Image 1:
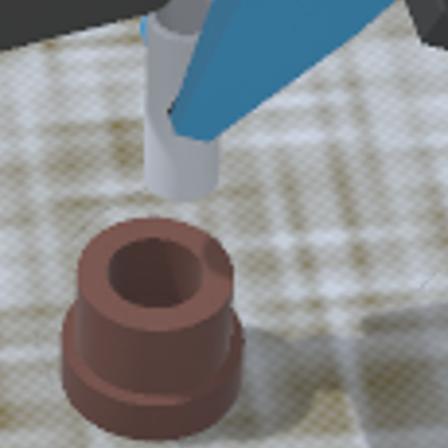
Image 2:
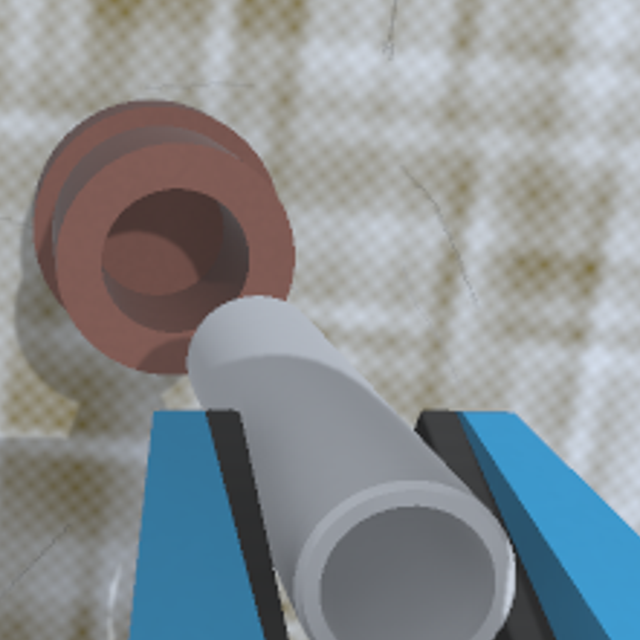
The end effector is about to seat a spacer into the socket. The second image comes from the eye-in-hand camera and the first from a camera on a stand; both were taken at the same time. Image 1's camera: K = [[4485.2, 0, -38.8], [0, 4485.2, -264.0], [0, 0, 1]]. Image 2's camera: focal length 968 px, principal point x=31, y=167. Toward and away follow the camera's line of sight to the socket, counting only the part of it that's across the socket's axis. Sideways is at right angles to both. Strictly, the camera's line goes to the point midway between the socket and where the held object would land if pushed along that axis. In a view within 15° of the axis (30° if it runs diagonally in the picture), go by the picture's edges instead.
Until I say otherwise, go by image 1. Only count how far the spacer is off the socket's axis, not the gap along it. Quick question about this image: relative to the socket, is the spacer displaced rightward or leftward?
It's displaced rightward.
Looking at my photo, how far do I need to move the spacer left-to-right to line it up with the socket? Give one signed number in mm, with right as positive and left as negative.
-3.0 mm
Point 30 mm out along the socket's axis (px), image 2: x=247, y=387
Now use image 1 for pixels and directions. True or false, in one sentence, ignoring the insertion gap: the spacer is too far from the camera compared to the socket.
True, it is too far from the camera.
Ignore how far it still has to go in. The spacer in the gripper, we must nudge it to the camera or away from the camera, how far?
To the camera, 5.1 mm.
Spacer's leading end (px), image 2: x=254, y=361
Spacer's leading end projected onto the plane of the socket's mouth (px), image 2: x=219, y=305
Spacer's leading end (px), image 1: x=181, y=175
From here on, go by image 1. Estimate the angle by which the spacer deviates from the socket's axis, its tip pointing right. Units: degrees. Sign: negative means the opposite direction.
1
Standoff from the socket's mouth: 14.4 mm
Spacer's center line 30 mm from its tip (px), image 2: x=403, y=582
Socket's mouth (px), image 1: x=155, y=273
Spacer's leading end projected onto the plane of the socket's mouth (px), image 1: x=177, y=248
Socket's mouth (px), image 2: x=175, y=261
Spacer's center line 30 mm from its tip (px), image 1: x=186, y=16
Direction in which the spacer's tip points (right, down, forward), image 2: [-0.01, -0.16, 0.99]
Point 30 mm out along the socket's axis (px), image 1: x=162, y=119
